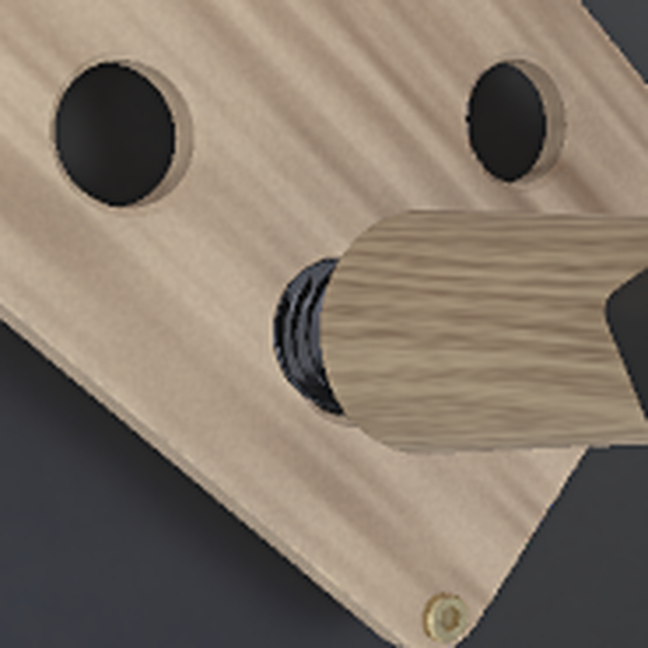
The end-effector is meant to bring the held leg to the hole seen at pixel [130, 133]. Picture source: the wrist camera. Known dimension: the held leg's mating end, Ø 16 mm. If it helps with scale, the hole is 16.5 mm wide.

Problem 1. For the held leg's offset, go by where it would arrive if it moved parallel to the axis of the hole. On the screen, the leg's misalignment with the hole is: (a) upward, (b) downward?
(b) downward

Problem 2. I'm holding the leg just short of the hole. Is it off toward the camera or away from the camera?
It's off away from the camera.

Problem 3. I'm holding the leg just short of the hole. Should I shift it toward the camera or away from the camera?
I should shift it toward the camera.

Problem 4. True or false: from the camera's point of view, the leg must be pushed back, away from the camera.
False

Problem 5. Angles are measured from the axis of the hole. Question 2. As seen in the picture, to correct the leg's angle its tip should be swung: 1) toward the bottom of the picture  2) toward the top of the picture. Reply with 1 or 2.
2

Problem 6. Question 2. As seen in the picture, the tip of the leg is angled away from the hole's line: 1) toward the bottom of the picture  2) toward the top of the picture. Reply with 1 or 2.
1
